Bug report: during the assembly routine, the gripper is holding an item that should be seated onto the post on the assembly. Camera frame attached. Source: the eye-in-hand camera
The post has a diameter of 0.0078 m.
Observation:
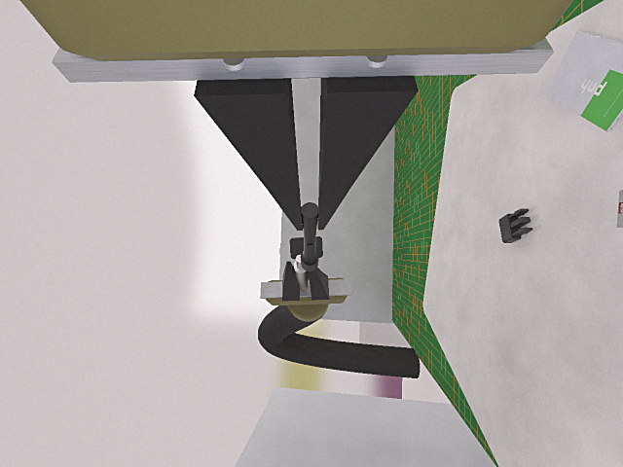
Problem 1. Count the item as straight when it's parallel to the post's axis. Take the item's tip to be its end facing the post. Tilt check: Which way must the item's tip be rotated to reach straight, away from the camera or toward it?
The tip must be rotated 4° away from the camera.

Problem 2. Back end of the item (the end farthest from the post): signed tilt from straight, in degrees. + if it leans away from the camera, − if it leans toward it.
4°

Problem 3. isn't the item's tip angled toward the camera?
yes

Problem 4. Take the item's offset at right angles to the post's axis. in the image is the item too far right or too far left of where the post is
too far right

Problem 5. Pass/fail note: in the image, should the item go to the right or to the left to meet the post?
To the left

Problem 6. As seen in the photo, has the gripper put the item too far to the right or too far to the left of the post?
It has put it too far to the right.

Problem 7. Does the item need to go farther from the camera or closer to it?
Farther from the camera, by 7.3 mm.

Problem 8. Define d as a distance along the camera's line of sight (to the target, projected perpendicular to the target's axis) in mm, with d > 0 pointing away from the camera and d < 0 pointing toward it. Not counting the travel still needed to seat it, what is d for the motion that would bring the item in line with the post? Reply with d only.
7.3

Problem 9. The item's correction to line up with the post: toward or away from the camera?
Away
